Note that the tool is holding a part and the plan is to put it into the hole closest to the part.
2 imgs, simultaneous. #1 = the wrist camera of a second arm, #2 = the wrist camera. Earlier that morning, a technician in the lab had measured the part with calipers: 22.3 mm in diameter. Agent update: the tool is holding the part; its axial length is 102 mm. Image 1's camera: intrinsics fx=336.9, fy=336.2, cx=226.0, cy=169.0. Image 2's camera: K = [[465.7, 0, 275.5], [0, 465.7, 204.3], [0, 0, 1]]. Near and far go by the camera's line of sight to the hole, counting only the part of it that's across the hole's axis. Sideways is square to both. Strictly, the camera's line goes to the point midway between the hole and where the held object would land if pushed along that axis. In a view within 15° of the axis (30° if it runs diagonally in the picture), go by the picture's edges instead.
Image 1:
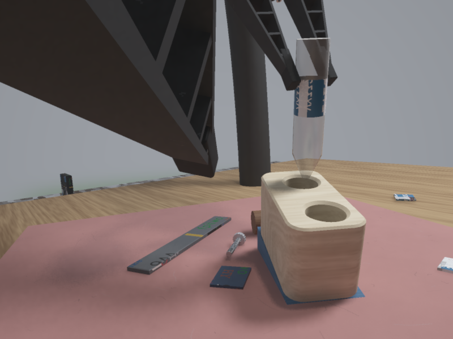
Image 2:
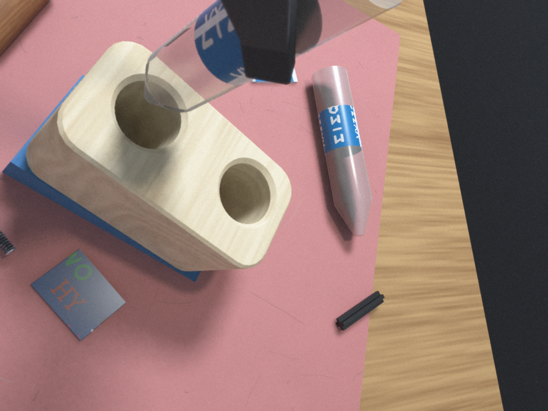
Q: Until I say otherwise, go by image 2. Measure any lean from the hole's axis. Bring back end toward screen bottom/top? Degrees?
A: Toward screen top, 2°
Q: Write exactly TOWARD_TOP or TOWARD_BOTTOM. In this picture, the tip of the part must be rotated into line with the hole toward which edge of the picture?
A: TOWARD_BOTTOM
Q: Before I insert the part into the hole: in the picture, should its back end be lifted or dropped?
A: Lifted
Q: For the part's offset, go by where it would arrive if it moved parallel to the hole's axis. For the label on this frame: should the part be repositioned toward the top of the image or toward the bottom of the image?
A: Bottom
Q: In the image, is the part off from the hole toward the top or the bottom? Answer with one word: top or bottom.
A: top
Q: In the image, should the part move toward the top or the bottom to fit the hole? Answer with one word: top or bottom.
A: bottom
